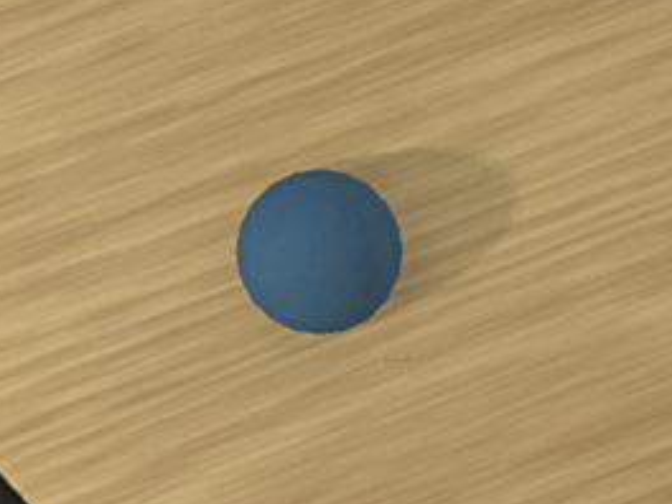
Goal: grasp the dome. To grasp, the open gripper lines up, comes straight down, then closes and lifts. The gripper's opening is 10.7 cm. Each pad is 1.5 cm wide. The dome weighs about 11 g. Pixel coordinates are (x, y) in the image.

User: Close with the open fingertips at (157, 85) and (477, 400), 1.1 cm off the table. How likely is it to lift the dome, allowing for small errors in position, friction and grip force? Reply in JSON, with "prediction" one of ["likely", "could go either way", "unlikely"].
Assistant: {"prediction": "could go either way"}
